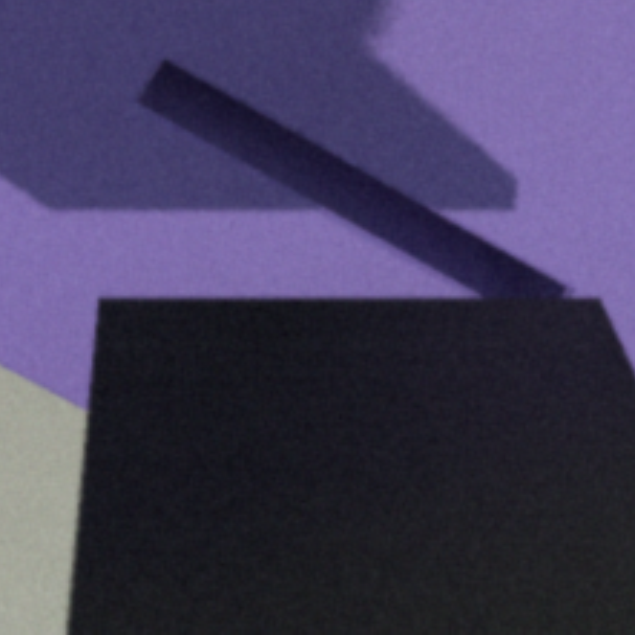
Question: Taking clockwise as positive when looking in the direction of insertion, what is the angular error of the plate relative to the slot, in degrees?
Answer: -31°

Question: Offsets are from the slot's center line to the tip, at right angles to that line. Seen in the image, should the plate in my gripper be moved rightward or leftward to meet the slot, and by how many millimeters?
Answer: Rightward, 3.3 mm

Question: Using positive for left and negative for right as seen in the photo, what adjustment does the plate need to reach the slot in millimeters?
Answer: -3.3 mm

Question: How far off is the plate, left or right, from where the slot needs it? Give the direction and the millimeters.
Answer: 3.3 mm left

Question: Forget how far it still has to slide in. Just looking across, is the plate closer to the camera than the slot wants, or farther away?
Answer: farther away

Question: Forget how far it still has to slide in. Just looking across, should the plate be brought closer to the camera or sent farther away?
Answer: closer

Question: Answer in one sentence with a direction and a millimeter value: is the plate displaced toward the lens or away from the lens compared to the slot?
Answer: It is displaced 3.9 mm away from the lens.
